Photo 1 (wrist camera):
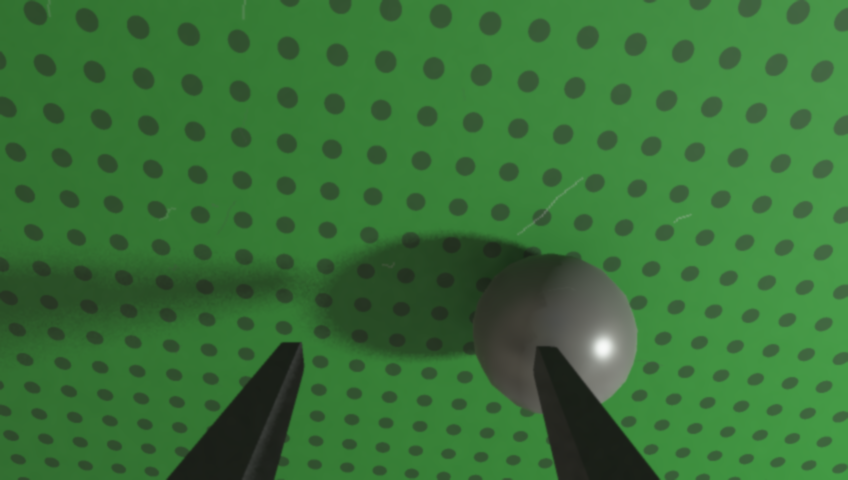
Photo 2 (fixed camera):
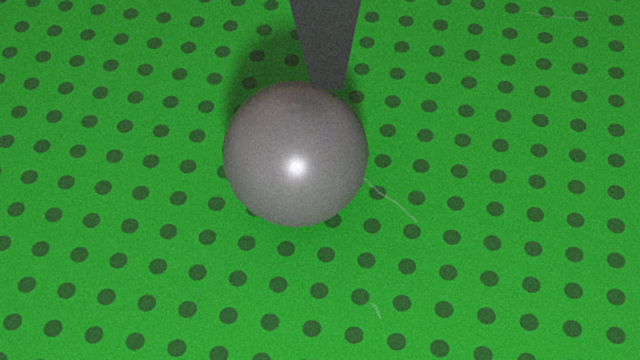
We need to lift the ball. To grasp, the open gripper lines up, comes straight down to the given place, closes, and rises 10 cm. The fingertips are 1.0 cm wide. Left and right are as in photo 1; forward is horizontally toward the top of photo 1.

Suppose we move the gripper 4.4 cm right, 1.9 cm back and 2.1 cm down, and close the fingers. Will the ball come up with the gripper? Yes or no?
Yes

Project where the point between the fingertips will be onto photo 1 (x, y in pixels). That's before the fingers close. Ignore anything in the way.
(558, 361)

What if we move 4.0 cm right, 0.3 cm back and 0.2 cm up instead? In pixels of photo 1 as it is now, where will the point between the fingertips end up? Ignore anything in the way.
(568, 368)

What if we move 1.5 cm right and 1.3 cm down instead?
(471, 326)

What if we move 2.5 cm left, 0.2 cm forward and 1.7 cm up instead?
(310, 395)

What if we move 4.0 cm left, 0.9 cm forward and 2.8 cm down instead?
(290, 274)
